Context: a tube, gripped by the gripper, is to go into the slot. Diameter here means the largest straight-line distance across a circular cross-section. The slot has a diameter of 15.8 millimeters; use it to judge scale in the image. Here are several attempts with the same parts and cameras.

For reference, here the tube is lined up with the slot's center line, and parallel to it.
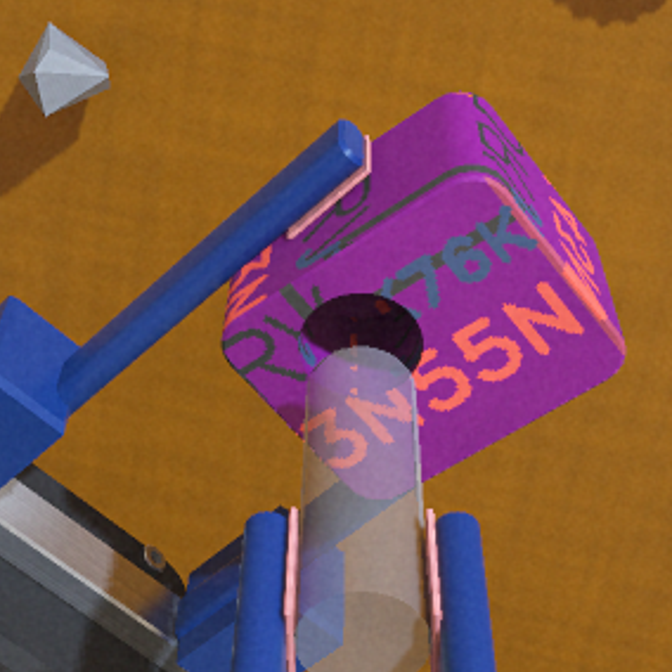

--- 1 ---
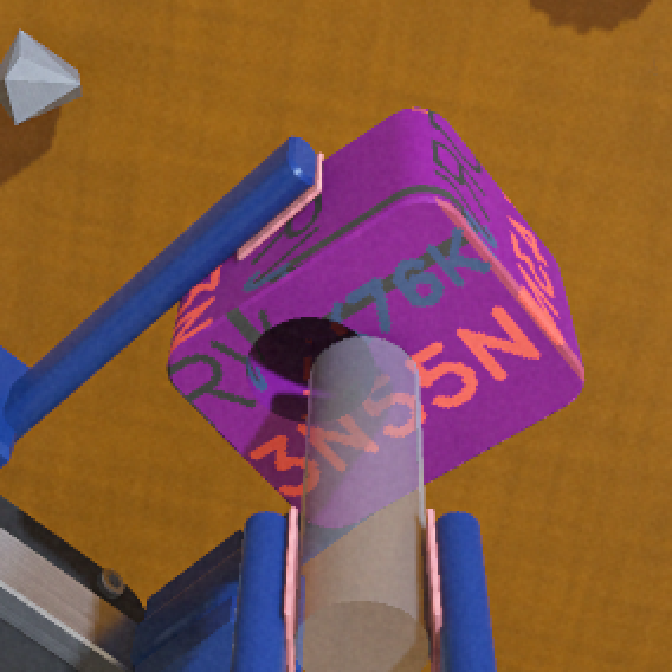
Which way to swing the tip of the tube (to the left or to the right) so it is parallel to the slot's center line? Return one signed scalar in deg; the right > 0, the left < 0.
-0.6
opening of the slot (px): (310, 371)
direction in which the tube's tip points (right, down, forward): [0.04, -0.56, 0.83]

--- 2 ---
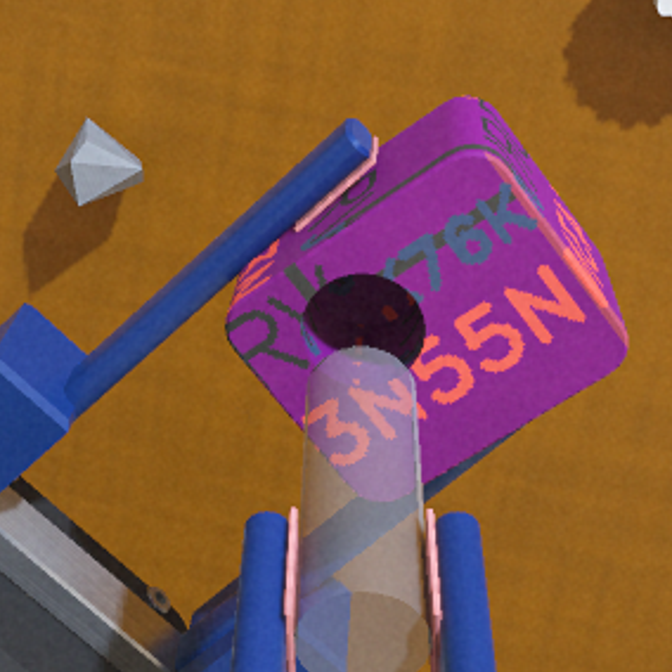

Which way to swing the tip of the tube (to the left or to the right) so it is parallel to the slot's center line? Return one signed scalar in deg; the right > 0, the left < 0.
+2.7
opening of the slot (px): (363, 330)
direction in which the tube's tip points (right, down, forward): [0.03, -0.50, 0.86]

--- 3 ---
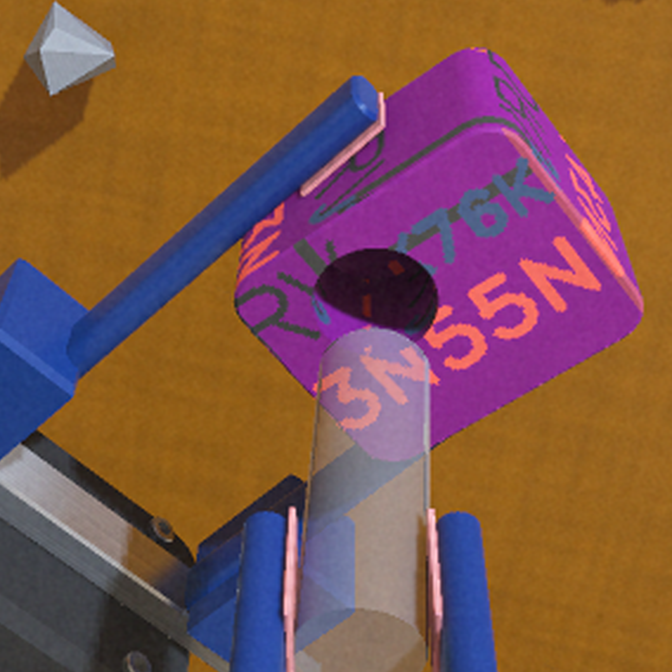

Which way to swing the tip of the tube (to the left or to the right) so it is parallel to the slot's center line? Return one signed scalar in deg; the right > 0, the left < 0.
-3.0
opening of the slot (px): (375, 302)
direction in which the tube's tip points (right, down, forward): [0.07, -0.60, 0.80]

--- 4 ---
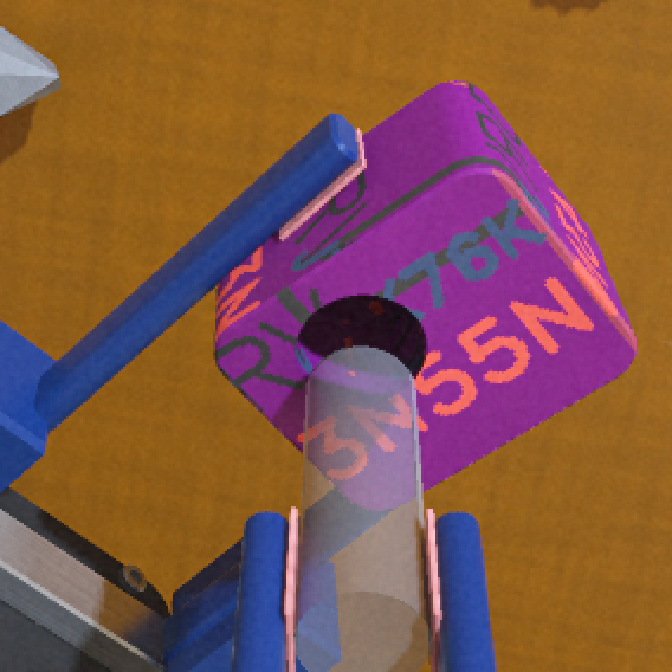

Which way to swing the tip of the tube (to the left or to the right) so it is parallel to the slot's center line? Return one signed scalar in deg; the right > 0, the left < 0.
-3.3
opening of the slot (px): (361, 350)
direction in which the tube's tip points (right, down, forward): [0.03, -0.50, 0.86]

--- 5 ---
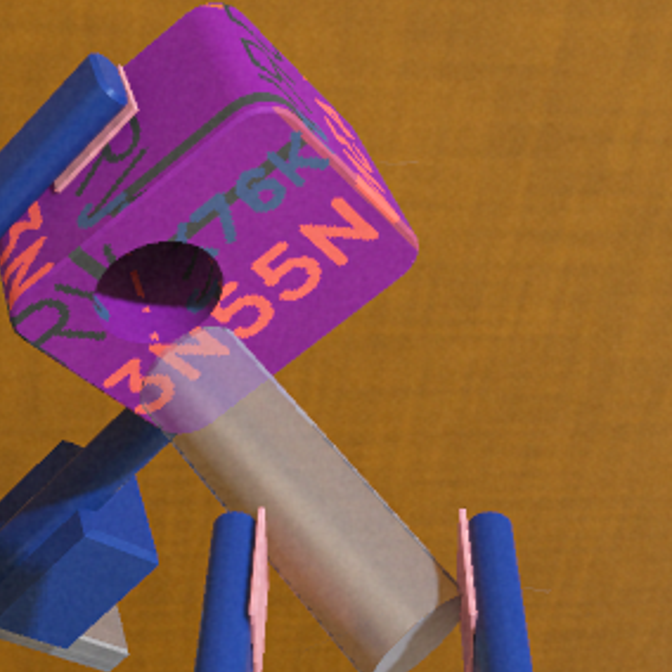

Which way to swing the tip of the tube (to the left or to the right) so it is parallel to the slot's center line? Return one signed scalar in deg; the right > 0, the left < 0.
+19.1
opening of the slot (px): (159, 293)
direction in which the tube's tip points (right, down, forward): [-0.62, -0.63, 0.47]

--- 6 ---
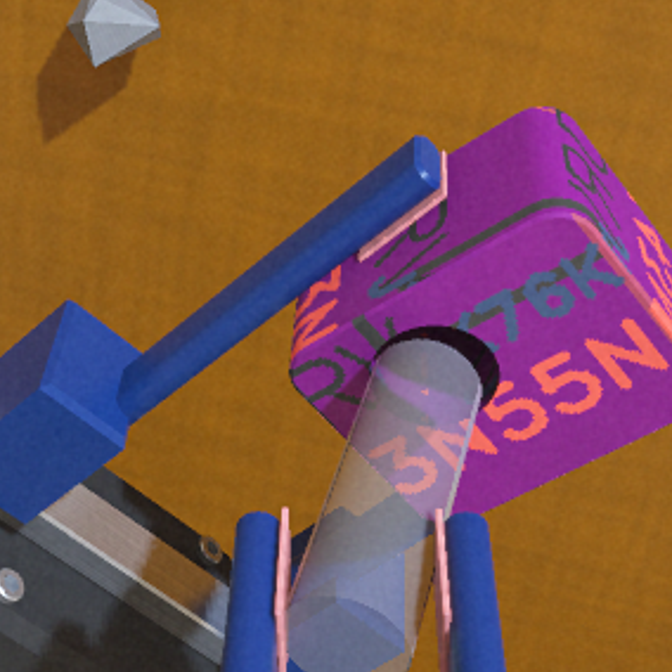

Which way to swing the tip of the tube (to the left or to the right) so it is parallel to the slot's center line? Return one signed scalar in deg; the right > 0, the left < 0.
-12.2
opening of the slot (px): (434, 376)
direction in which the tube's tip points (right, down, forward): [0.27, -0.54, 0.80]

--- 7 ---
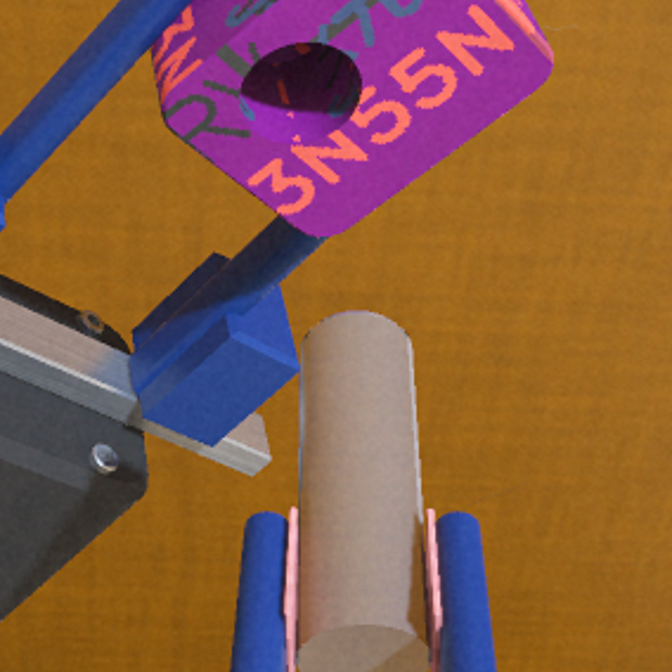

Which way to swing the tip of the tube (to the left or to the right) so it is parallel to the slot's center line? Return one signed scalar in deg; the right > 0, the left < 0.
-10.8
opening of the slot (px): (300, 94)
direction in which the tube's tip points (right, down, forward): [0.00, -0.69, 0.72]
